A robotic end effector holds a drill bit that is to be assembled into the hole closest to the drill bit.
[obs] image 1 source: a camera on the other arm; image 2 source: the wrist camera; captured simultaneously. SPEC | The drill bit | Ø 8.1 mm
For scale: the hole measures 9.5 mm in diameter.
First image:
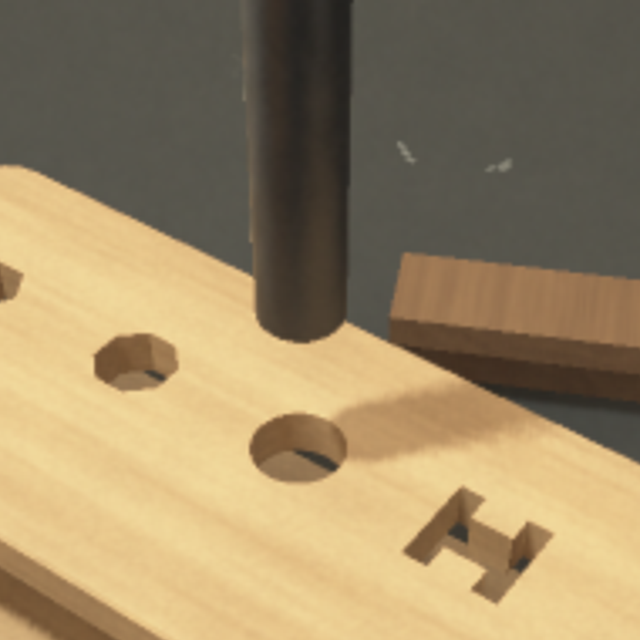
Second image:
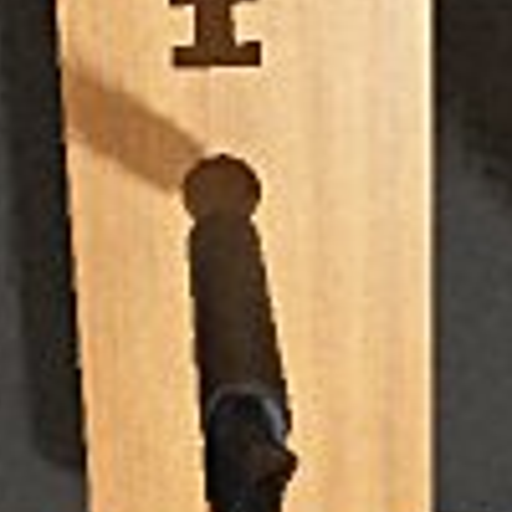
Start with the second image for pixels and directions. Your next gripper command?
It's lined up and straight, so guide it straight in.
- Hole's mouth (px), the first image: [298, 447]
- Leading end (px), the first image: [301, 318]
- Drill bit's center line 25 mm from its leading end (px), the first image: [297, 58]
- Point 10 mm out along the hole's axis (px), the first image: [297, 370]
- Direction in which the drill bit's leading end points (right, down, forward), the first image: [-0.02, 0.62, 0.79]
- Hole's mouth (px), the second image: [221, 192]
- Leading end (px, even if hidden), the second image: [223, 240]
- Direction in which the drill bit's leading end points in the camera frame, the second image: [-0.04, -0.32, 0.95]
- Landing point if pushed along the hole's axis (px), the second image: [217, 191]
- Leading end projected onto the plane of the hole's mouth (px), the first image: [302, 446]
